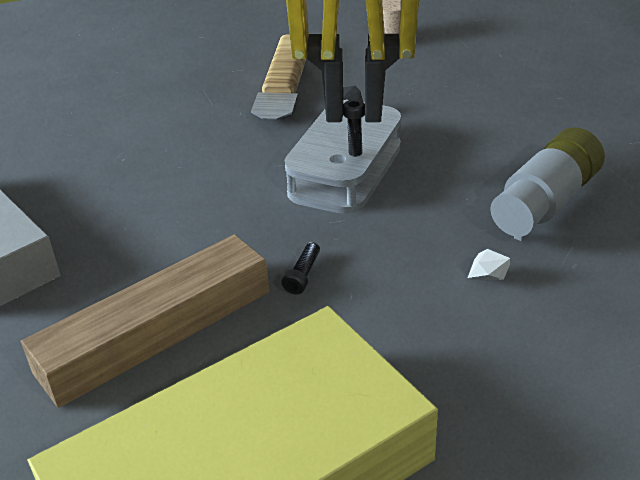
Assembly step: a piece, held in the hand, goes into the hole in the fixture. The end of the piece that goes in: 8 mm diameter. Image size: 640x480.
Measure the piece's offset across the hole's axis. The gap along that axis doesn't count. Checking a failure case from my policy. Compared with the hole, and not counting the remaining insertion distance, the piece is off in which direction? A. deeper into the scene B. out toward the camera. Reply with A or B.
A
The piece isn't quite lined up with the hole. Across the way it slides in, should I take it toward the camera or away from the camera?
toward
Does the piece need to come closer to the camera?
Yes.
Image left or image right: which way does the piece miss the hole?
Image right
